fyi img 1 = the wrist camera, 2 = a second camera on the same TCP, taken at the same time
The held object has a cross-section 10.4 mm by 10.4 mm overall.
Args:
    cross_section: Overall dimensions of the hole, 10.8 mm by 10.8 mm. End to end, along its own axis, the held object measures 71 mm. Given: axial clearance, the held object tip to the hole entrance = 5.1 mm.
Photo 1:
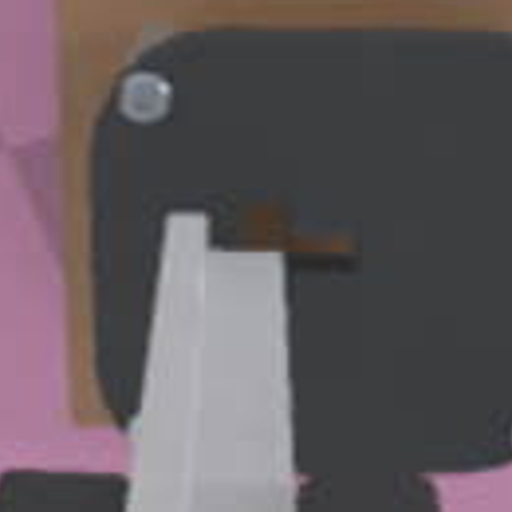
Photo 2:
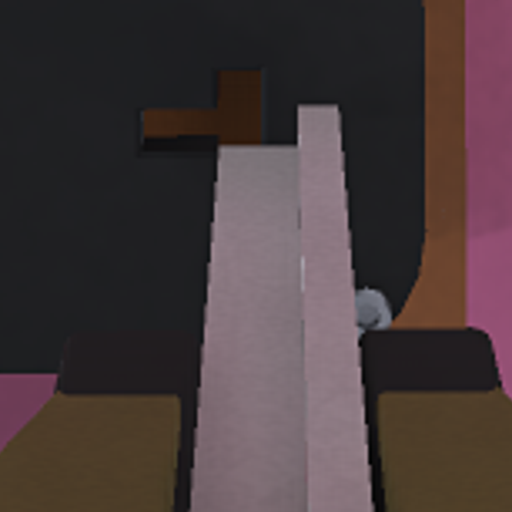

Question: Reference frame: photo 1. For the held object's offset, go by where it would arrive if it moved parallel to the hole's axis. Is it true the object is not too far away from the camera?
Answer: Yes

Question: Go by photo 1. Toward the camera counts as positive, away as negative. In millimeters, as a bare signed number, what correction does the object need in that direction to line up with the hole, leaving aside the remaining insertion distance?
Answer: -1.3

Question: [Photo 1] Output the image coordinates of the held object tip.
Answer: [225, 265]

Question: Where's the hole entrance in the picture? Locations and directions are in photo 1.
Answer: [299, 255]

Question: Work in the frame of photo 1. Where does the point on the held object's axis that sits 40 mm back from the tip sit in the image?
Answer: [215, 499]

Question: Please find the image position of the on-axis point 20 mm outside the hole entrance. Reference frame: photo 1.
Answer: [305, 350]

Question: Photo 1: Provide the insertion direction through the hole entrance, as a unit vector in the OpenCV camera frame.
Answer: [0.00, -0.23, 0.97]

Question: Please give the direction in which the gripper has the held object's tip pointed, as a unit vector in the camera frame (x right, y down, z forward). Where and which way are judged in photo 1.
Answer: [0.00, -0.22, 0.98]

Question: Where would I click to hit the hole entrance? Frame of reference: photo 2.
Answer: [200, 132]

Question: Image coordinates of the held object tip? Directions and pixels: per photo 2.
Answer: [279, 163]

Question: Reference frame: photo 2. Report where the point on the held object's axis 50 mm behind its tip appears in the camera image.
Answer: [279, 437]

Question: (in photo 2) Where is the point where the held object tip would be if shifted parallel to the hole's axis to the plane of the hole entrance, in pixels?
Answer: [278, 144]

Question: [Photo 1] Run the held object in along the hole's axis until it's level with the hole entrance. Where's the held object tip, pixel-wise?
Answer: [226, 244]

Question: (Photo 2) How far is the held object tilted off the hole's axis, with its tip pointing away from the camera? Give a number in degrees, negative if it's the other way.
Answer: 0
